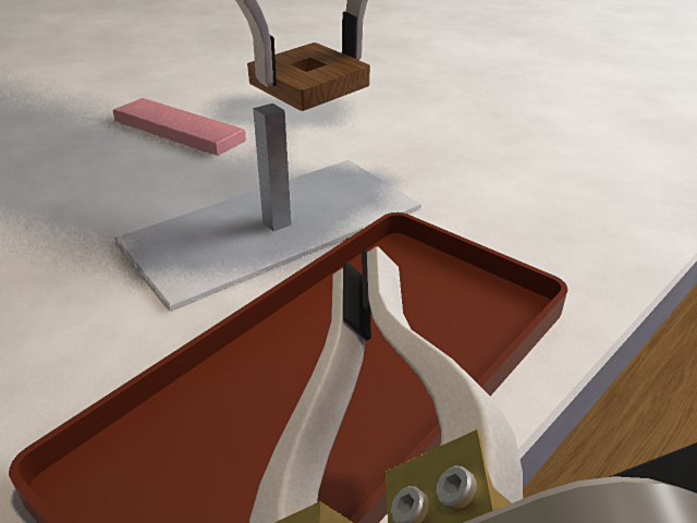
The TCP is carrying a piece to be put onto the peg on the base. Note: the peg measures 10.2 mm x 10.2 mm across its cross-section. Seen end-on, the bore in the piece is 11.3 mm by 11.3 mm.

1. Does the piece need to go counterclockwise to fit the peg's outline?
No
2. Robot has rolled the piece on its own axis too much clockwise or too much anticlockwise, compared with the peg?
anticlockwise
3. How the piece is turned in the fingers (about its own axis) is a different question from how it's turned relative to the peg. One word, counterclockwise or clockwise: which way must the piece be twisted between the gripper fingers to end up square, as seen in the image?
clockwise
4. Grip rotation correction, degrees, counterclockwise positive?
-5°
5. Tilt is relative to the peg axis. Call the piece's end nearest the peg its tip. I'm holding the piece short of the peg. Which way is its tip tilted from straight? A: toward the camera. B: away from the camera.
B
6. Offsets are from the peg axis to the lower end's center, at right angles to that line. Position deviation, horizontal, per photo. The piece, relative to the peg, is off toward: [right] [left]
Right
